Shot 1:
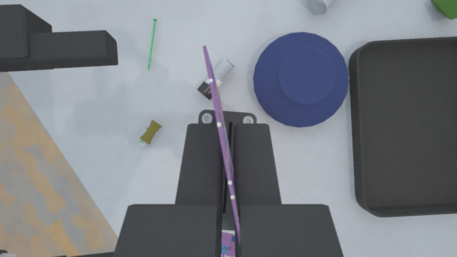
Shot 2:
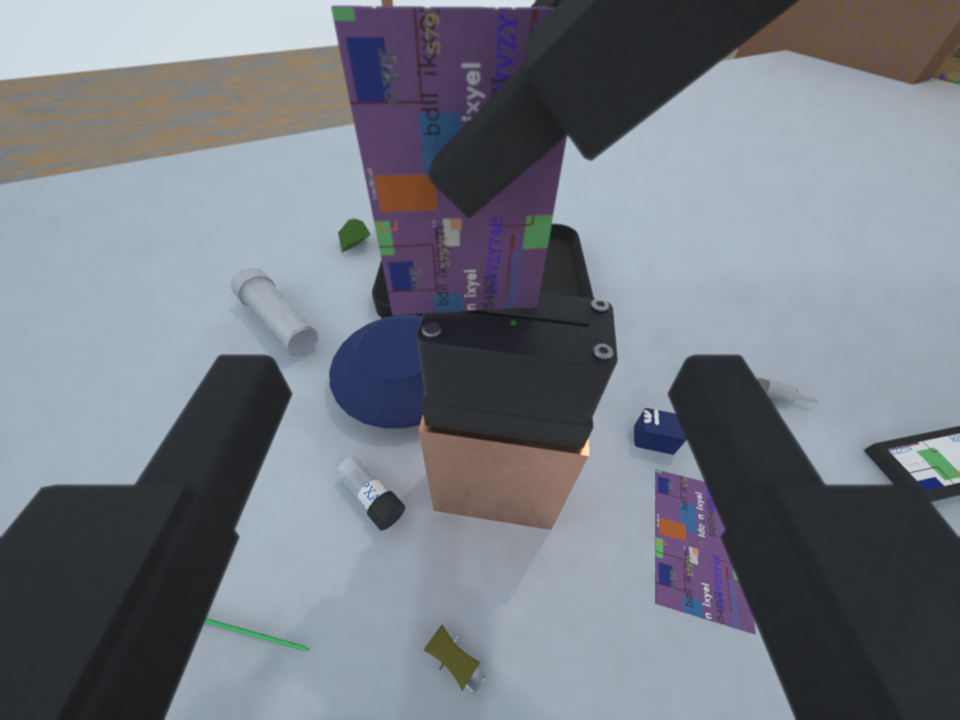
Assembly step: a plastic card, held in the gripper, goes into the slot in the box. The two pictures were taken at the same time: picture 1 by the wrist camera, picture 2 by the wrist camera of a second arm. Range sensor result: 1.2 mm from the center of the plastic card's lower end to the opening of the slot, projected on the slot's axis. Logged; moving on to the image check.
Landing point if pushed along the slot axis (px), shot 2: [465, 312]
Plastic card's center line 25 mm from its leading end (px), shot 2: [465, 253]
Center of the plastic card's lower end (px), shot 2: [465, 310]
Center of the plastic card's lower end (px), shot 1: [226, 137]
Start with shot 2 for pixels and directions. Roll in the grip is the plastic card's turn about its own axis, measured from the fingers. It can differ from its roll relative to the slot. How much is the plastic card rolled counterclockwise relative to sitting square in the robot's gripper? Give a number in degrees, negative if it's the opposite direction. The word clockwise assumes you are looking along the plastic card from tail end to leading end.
10.5
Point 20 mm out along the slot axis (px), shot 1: [227, 174]
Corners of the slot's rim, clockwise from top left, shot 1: [229, 123], [231, 123], [225, 212], [222, 212]
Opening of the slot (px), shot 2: [514, 315]
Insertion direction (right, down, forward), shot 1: [0.00, -0.01, 1.00]
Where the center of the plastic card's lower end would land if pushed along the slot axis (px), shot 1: [226, 137]
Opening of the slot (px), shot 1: [227, 168]
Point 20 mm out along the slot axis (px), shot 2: [519, 272]
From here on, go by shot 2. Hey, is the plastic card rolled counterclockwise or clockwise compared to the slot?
Counterclockwise
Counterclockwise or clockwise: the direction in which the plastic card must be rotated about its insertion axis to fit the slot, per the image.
clockwise
